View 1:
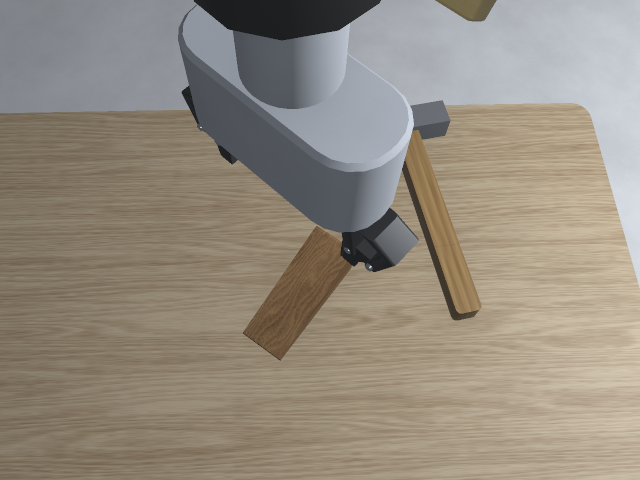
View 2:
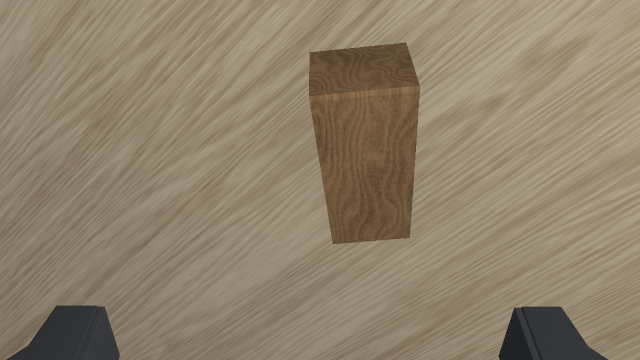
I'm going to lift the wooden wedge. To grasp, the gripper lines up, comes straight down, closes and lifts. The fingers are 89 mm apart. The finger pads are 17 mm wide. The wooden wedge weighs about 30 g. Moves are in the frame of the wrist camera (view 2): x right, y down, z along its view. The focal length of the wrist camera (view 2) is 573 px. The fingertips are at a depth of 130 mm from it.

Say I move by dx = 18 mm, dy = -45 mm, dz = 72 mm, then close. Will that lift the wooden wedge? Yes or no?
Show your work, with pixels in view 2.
Open fingertips: [239, 148] and [492, 149]
Their height above the table: 15 mm
Way in: clear.
The fingers overlap it by 10 mm from their tips.
Width at the pads: 34 mm
Once gripped, the pads press on it about 5° from head-on.
Weight: about 30 g
Center of mass: [365, 142], 1 mm horizontally from the middle of where it's gripped
The pads can hold that.
Answer: Yes

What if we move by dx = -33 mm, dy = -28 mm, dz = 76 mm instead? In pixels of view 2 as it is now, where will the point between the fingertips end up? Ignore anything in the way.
[223, 198]

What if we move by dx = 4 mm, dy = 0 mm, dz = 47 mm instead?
[326, 291]

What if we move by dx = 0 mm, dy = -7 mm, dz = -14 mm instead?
[309, 314]

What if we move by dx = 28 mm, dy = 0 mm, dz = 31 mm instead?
[412, 303]

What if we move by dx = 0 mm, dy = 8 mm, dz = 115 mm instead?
[315, 278]

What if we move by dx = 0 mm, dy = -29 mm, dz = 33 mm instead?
[312, 198]

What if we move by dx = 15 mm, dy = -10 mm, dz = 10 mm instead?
[373, 279]

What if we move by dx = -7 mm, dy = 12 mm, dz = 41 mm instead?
[289, 334]
